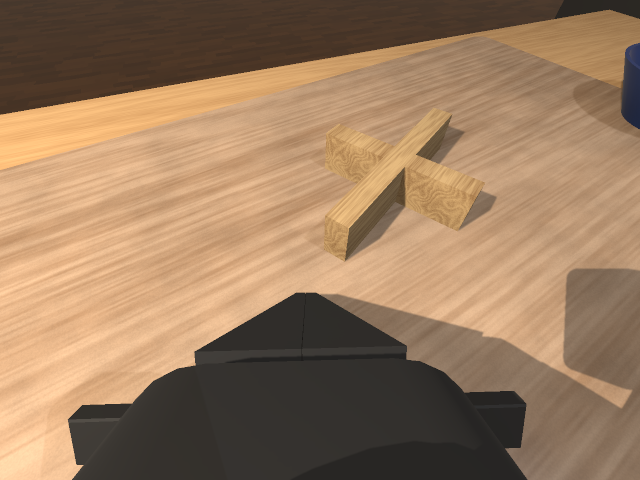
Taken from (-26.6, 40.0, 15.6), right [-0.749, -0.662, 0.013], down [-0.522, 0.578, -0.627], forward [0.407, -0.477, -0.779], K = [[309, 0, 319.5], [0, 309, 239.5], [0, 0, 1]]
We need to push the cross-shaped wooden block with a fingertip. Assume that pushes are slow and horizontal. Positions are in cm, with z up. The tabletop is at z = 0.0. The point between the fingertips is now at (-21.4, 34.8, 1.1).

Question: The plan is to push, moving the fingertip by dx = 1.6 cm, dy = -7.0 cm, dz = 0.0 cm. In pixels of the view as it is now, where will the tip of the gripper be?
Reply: (362, 217)

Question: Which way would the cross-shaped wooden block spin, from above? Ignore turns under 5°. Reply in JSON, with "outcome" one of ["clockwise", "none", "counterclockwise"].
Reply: {"outcome": "none"}
